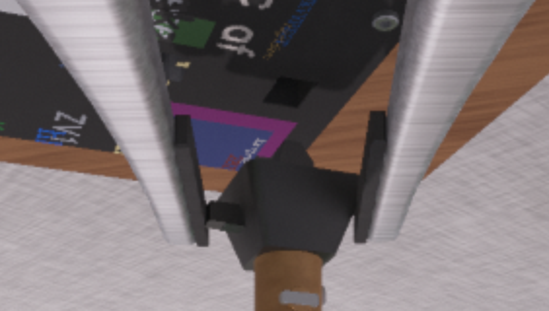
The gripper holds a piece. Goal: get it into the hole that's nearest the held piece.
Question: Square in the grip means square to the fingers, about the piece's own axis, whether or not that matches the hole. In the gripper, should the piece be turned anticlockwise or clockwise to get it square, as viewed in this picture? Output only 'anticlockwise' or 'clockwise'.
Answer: anticlockwise
